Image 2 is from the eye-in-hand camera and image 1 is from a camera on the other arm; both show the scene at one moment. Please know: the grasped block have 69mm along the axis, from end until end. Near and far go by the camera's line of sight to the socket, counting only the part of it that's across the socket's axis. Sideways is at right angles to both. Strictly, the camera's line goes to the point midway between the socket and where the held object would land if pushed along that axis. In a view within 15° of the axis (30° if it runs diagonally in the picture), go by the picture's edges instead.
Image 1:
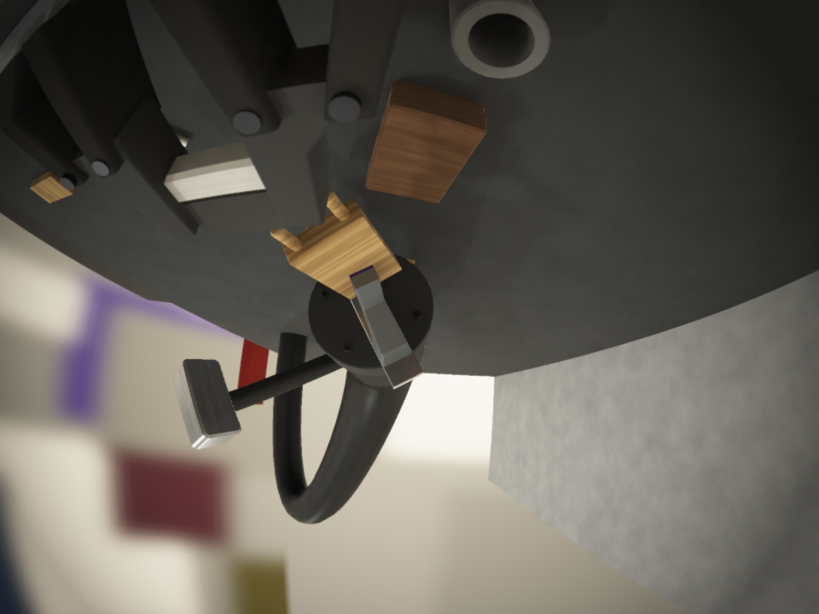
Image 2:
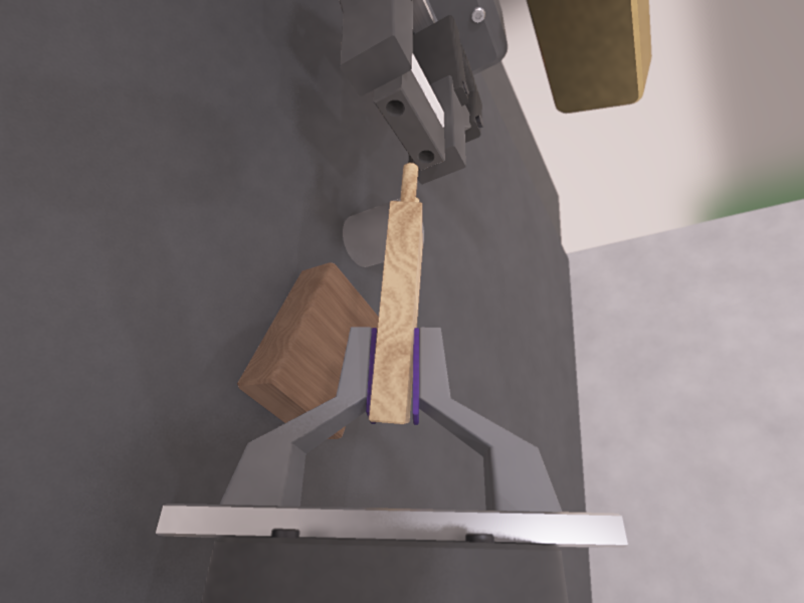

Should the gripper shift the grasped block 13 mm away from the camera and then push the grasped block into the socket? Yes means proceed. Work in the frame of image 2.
No. That move goes the wrong way. Tilt the grasped block's rear end 3° right and 15° toward the camera, pivoting on its tip. Twist it 27° counterclockwise, as seen from its rear end. Move the grasped block 13 mm toward the camera. Then push it straight in.
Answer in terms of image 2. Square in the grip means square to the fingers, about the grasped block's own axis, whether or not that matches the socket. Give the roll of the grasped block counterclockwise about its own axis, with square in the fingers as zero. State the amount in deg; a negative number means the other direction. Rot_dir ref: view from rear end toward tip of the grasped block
0
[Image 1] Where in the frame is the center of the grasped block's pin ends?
(299, 212)
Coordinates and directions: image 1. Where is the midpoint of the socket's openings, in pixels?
(251, 219)
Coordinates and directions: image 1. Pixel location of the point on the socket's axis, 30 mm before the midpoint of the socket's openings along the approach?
(286, 270)
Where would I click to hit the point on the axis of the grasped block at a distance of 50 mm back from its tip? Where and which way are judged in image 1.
(359, 265)
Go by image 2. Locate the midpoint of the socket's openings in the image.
(411, 134)
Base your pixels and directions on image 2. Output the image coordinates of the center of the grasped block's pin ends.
(411, 183)
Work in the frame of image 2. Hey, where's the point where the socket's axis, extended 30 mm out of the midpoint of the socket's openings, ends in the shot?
(409, 217)
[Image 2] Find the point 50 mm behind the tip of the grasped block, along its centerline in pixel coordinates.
(397, 350)
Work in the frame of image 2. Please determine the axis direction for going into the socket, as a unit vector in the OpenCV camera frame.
[0.02, -0.87, 0.49]
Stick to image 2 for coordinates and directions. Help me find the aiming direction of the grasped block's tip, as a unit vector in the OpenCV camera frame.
[0.08, -0.97, 0.25]
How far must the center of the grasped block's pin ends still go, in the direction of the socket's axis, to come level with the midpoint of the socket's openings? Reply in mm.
6 mm
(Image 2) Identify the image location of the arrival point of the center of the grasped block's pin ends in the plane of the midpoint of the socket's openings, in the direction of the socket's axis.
(412, 169)
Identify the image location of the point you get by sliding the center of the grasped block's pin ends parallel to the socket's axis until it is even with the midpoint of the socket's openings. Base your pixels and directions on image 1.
(293, 198)
